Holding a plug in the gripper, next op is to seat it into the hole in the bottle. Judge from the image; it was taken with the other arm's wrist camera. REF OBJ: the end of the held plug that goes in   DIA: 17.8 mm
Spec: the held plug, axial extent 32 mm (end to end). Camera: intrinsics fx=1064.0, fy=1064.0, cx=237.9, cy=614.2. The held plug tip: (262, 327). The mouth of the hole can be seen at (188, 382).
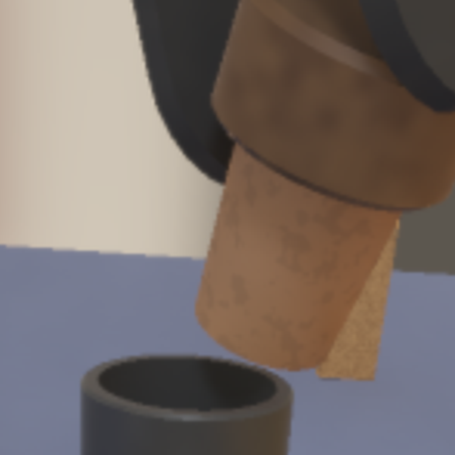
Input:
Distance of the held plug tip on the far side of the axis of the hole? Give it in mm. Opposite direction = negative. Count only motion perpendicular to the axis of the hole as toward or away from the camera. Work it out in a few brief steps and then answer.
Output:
Tip at (262, 327), hole at (188, 382)
Gap along the axis ≈ 3.8 mm
Pushed straight in, it lands at (260, 361)
Its miss has a component of 25.6 px to the far side
Scale that way ≈ 2.6 px/mm
Offset = 25.6 / 2.6 = 9.8 mm
Final answer: 9.8
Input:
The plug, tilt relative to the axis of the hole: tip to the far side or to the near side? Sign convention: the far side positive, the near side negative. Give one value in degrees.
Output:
16
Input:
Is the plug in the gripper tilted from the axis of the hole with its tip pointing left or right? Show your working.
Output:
Tip at (262, 327)
20 mm back along its center line: (328, 153)
If it were straight, that would be at (278, 130)
The difference has a component of 49.8 px right
At about 10.0 px/mm, that's 49.8 / 10.0 = 5.0 mm
Its tail end leans asin(5.0 / 20) = 14° that way, so its tip points left
Final answer: Left
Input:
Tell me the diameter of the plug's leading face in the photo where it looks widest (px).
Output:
142
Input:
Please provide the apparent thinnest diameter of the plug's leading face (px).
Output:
69
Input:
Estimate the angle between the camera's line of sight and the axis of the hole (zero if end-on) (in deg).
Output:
73
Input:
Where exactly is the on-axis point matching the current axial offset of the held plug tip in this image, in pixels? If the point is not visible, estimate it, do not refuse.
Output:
(189, 345)
